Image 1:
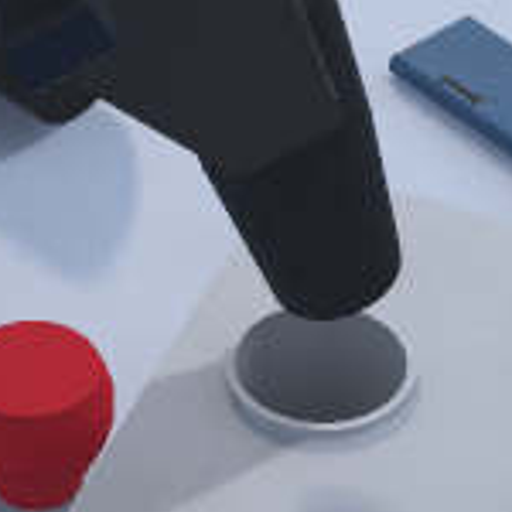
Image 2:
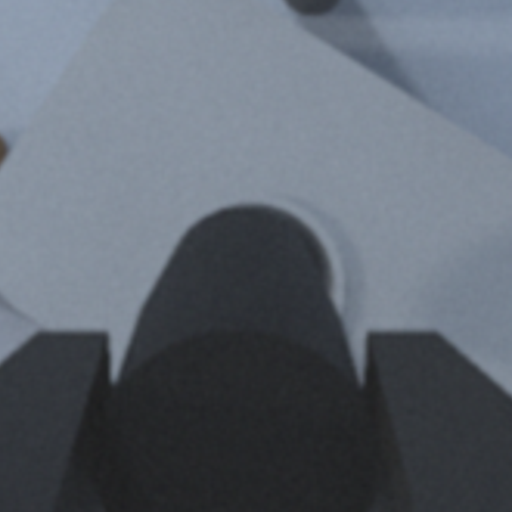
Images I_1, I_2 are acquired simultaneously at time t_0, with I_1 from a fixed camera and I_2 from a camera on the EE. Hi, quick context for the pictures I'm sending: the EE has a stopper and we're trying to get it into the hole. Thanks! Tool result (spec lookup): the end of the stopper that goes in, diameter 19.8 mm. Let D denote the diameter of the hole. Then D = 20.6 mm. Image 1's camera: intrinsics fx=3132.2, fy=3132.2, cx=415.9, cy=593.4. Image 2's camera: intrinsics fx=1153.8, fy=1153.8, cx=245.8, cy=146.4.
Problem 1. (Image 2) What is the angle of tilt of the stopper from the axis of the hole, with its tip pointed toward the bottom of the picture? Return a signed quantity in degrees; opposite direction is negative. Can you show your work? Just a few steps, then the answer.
Tip at (240, 275)
30 mm back along its center line: (238, 384)
If it were straight, that would be at (226, 282)
The difference has a component of 103.9 px toward the bottom of the picture
At about 11.86 px/mm, that's 103.9 / 11.86 = 8.8 mm
Its rear end leans asin(8.8 / 30) = 17° that way, so its tip points toward the top of the picture
=> -17
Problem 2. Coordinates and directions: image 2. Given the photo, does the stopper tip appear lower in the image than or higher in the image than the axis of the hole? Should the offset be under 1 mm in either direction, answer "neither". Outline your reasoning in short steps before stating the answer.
Tip at (240, 275), hole at (250, 286)
Gap along the axis ≈ 13.7 mm
Pushed straight in, it lands at (244, 273)
Its miss has a component of 13.4 px toward the top of the picture
Scale that way ≈ 8.2 px/mm
Offset = 13.4 / 8.2 = 1.6 mm
=> higher
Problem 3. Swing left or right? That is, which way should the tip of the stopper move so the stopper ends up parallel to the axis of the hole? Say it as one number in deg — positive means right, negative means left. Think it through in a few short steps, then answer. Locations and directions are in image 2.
Tip at (240, 275)
30 mm back along its center line: (238, 384)
If it were straight, that would be at (226, 282)
The difference has a component of 11.6 px right
At about 11.72 px/mm, that's 11.6 / 11.72 = 1.0 mm
Its rear end leans asin(1.0 / 30) = 2° that way, so its tip points left
=> 2
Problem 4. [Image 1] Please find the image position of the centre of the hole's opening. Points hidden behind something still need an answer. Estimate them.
(320, 362)
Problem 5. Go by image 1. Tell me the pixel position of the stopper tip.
(336, 269)
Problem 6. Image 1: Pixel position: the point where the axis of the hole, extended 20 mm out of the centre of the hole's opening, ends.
(325, 233)
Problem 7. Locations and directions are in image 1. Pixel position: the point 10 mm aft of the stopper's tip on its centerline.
(313, 210)
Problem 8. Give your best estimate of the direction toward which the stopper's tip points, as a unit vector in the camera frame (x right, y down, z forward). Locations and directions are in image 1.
[0.23, 0.59, 0.78]
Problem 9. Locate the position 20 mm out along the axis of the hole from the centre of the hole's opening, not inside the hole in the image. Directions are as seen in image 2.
(245, 292)
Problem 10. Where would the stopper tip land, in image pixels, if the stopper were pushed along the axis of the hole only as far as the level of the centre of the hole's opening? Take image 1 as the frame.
(332, 356)
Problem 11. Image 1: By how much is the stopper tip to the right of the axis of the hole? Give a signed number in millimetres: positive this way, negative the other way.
1.4
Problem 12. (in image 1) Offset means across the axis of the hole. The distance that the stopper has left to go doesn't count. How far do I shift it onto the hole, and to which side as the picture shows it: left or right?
1.4 mm to the left
